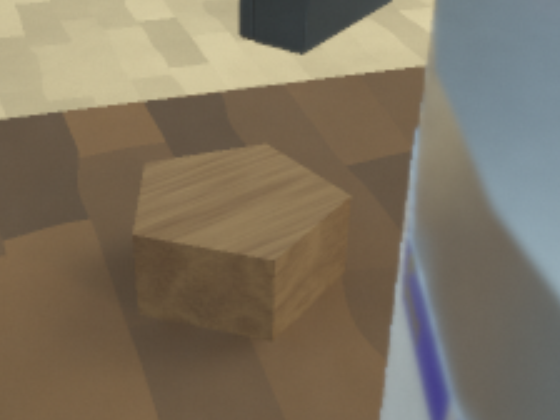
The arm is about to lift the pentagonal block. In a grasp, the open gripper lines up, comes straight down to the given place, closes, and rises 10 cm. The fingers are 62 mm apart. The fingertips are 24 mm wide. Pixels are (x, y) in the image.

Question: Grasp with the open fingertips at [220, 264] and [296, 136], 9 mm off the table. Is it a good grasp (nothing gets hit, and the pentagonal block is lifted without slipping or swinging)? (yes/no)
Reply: no
